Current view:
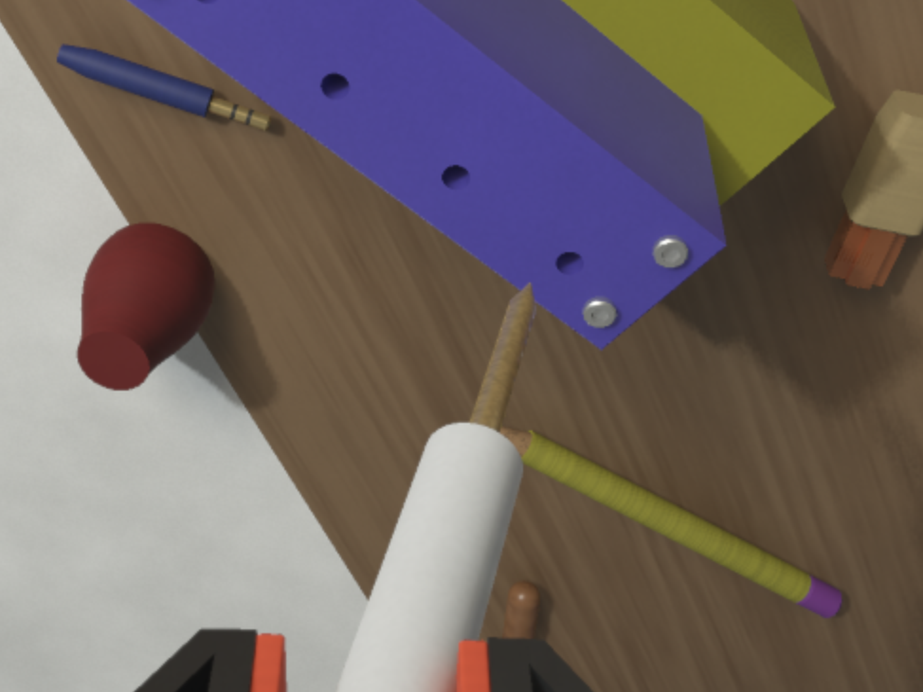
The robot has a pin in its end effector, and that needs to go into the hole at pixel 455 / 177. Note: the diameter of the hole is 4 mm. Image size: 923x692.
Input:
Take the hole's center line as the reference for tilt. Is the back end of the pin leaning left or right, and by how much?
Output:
Left, 8°
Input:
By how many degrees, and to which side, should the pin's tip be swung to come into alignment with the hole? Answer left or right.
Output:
8 degrees, left
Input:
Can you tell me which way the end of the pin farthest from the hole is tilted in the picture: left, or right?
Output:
Left
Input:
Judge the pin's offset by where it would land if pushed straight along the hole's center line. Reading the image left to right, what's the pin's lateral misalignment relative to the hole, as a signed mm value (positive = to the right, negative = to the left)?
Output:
+11 mm
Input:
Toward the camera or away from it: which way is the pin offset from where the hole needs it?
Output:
Toward
